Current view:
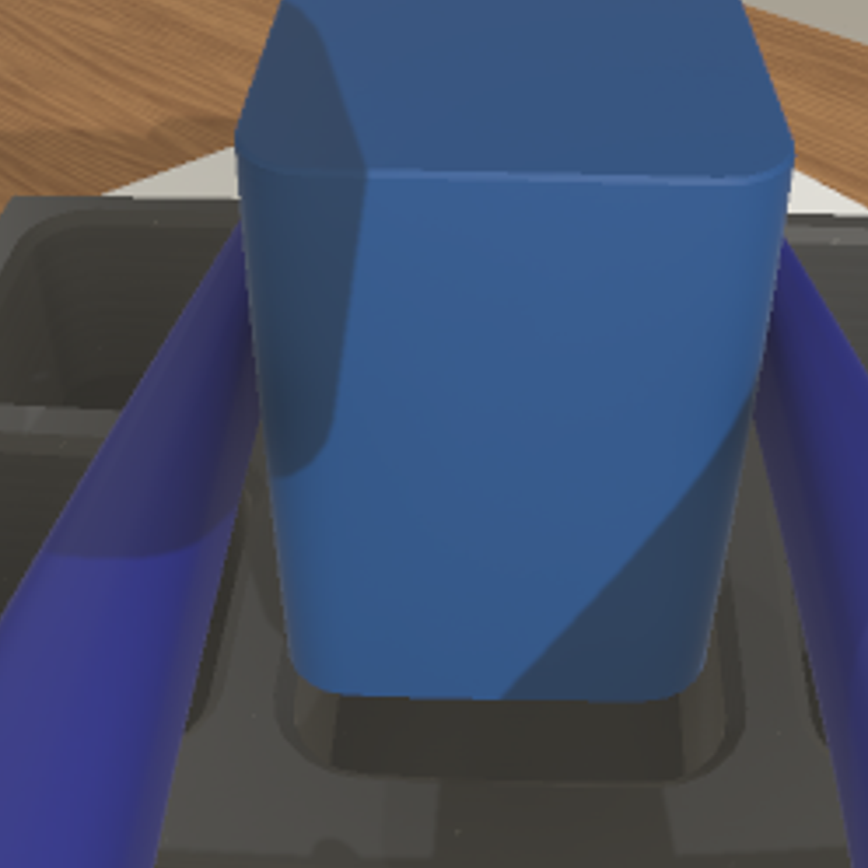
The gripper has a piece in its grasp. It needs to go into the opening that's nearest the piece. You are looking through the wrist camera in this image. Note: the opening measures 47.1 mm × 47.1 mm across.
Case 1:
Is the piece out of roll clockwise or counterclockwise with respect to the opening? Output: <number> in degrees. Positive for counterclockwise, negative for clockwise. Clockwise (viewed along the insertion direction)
1
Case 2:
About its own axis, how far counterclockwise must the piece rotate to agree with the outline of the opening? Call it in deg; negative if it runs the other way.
-1
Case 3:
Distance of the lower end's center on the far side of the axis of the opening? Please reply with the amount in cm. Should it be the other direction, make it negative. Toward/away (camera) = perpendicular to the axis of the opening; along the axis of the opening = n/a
-0.10
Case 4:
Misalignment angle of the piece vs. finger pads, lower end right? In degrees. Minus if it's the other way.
-1
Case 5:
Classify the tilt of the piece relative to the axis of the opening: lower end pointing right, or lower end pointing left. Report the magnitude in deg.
1 deg left
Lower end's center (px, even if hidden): (498, 548)
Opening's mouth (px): (513, 602)
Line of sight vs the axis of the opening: 42 deg
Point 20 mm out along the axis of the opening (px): (517, 475)
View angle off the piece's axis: 44 deg
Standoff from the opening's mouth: 0.99 cm
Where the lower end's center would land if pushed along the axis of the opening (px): (496, 608)
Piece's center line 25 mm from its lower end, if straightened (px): (501, 370)
